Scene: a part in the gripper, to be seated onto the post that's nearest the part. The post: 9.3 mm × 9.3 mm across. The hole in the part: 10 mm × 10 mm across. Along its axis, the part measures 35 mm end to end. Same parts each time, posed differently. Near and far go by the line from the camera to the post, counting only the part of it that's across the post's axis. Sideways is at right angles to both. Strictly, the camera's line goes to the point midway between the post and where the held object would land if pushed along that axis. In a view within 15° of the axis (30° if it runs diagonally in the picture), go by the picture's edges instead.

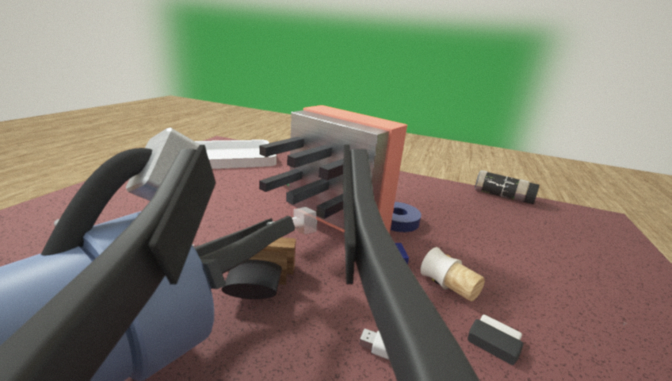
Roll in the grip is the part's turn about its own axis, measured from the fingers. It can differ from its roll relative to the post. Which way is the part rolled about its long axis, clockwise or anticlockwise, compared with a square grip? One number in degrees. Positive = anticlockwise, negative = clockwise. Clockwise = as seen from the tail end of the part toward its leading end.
-17
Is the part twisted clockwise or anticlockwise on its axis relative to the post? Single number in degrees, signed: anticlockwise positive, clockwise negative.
11
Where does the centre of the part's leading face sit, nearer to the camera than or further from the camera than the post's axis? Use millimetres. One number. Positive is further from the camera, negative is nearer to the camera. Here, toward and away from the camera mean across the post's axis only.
0.7
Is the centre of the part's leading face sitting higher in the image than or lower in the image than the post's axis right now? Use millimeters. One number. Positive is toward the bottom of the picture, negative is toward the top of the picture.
1.7
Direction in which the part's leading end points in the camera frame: [0.84, -0.14, 0.53]

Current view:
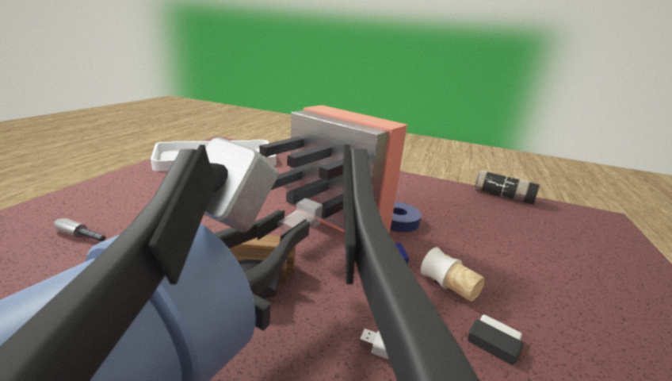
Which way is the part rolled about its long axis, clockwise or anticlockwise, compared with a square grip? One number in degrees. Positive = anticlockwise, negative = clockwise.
0
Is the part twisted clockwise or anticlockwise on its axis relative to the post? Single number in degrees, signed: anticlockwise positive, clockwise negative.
-2
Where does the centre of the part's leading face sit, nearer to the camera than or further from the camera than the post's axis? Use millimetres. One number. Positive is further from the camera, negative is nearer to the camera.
-3.1
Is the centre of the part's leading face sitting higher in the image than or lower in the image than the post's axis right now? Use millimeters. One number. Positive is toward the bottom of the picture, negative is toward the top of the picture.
-4.2
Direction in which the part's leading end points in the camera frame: [0.50, -0.31, 0.81]

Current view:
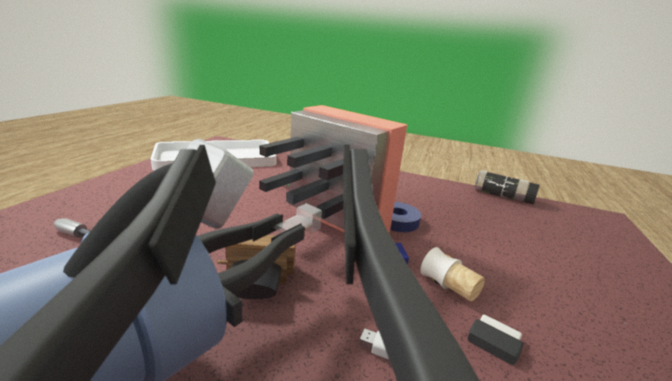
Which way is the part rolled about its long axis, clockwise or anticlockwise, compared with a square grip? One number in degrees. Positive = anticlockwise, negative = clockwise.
0
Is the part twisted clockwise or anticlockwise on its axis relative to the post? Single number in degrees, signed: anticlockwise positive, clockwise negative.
0
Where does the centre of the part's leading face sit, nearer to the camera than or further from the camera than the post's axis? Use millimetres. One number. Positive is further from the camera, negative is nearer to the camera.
0.0
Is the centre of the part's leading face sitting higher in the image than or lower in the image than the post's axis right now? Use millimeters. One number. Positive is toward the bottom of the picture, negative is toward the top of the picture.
0.0
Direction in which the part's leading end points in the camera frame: [0.62, -0.26, 0.74]

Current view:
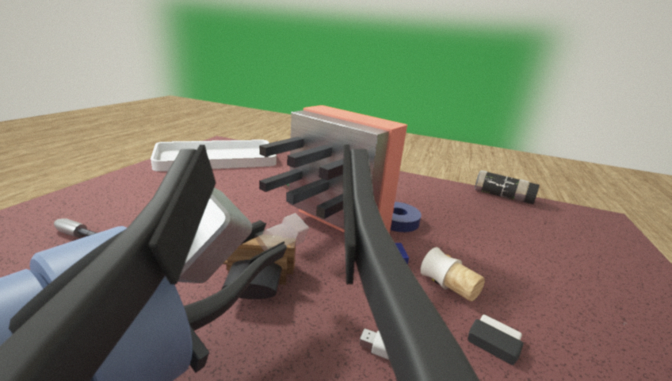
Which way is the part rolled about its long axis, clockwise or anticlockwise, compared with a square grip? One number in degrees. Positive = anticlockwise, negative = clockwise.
0
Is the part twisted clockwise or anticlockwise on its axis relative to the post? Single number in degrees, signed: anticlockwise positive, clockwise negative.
-21
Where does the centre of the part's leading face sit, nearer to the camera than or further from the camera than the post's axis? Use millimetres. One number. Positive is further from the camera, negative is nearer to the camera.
-3.2
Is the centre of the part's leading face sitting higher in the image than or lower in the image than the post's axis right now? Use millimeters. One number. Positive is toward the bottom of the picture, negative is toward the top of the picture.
3.4
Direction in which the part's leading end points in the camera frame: [0.69, -0.24, 0.69]

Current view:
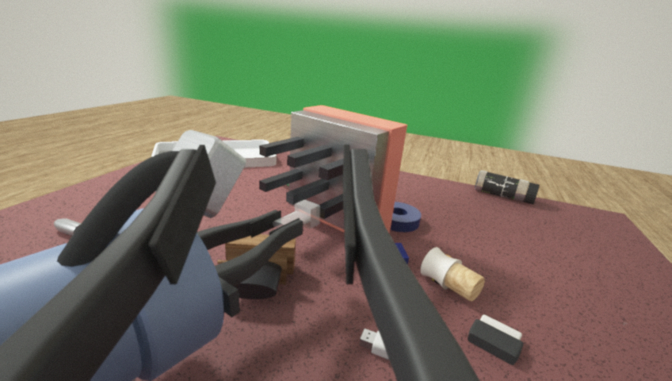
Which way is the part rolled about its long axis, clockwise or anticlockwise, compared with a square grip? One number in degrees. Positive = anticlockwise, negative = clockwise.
0
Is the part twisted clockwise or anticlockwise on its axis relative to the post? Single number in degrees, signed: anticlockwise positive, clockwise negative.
3
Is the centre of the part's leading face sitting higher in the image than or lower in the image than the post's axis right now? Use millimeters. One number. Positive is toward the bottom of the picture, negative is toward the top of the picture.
-3.6
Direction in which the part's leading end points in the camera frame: [0.62, -0.26, 0.74]

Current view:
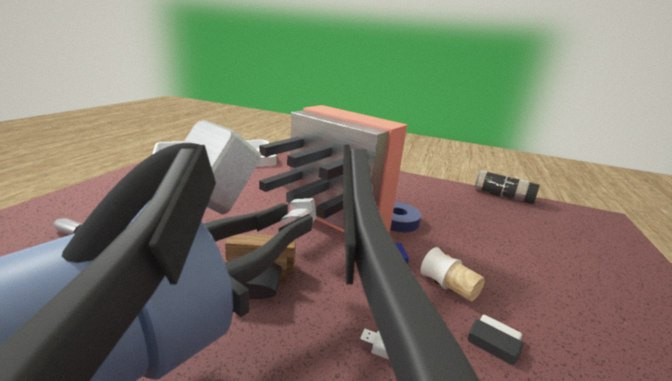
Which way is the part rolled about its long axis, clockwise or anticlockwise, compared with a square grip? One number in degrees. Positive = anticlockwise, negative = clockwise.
19
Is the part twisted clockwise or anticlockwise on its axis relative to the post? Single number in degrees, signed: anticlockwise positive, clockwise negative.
15
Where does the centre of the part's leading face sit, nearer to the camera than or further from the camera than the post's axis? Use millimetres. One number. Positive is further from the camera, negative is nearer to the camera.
1.4
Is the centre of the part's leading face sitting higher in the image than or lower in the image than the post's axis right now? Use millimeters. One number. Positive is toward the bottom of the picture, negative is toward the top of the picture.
-7.9
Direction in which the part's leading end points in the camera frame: [0.17, -0.16, 0.97]

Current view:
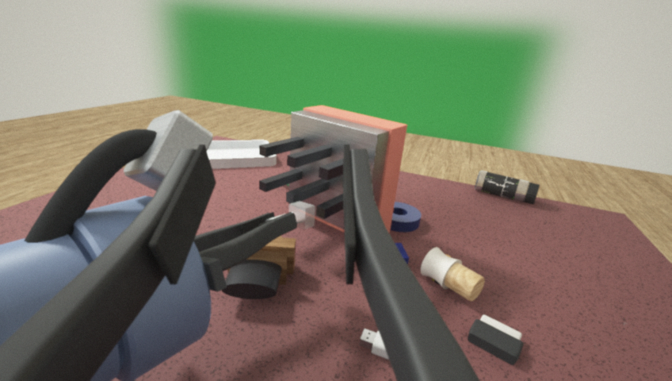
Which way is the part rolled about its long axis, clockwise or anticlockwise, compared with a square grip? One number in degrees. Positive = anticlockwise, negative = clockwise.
-13
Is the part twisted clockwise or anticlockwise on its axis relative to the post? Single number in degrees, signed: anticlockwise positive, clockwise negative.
7
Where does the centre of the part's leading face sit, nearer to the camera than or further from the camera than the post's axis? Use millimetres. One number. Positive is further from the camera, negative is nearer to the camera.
-3.3
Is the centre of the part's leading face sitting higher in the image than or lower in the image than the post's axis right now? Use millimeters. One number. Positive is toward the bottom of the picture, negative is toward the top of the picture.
-4.2
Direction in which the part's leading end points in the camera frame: [0.61, -0.16, 0.78]
